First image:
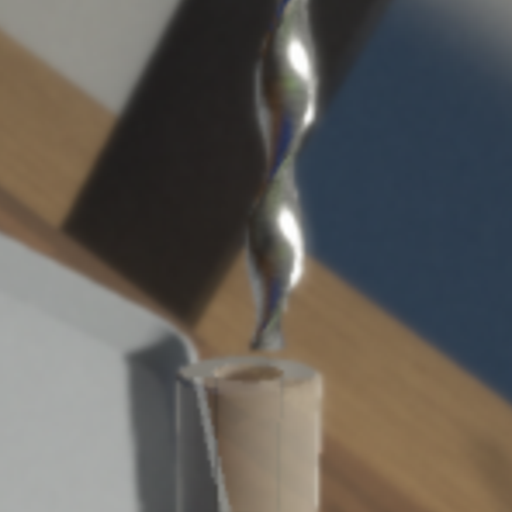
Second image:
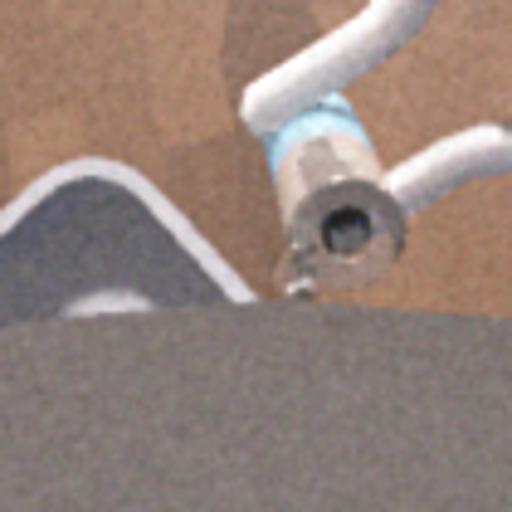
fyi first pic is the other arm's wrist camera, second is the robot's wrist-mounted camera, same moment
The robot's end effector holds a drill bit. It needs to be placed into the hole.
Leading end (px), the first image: (266, 348)
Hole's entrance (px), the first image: (248, 372)
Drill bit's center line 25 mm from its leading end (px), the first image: (289, 39)
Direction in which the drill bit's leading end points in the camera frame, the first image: [-0.07, 0.94, 0.34]
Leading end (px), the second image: (295, 253)
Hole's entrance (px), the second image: (347, 234)
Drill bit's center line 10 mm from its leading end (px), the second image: (295, 283)
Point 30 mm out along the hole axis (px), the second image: (385, 336)
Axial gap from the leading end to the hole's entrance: 1 mm
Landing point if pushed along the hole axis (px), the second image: (294, 251)
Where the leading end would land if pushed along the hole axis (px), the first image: (266, 357)
